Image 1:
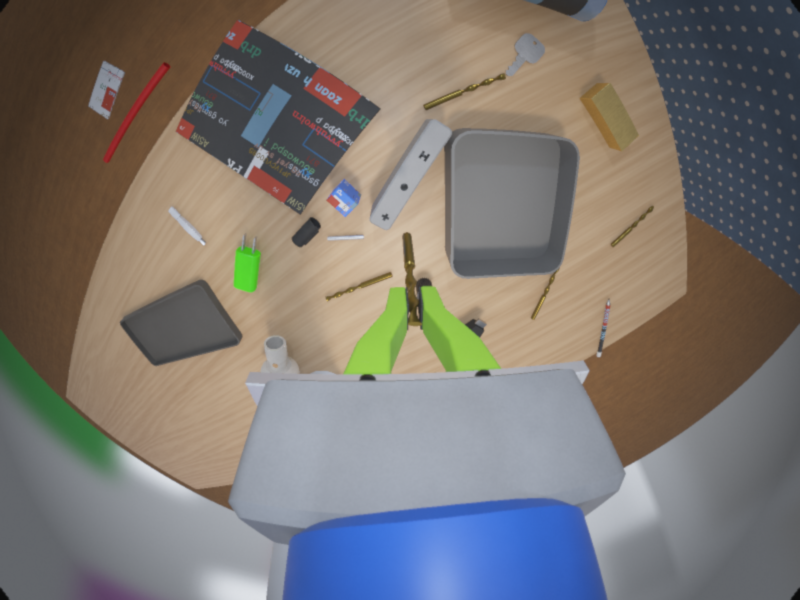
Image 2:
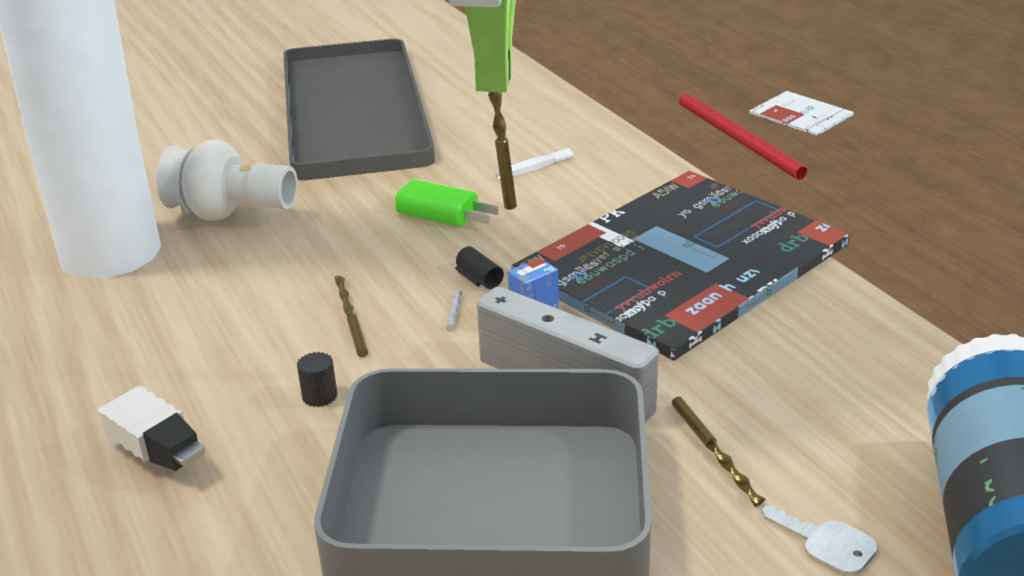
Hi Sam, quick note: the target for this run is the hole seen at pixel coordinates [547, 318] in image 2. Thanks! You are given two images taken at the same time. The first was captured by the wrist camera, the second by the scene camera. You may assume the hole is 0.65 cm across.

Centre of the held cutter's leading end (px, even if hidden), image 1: [406, 236]
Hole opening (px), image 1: [404, 187]
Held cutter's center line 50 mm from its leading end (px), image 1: [411, 282]
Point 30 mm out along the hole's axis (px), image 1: [405, 196]
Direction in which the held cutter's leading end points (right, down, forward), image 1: [-0.03, -0.64, 0.77]
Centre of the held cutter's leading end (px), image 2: [510, 207]
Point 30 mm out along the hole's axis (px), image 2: [546, 268]
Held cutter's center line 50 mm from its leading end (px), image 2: [497, 111]
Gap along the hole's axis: 63 mm
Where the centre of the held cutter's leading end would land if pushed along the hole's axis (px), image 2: [514, 316]
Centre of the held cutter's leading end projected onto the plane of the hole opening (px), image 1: [403, 206]
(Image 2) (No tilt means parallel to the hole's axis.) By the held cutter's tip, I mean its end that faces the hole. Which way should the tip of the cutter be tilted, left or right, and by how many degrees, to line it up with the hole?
Left, 5 degrees
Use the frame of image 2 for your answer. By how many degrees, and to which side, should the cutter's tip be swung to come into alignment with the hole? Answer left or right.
5 degrees, left
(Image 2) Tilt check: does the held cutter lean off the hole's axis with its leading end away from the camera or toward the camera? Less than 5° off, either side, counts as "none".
none
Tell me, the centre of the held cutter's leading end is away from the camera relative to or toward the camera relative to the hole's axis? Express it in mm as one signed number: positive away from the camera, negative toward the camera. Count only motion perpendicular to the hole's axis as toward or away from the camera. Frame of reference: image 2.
3
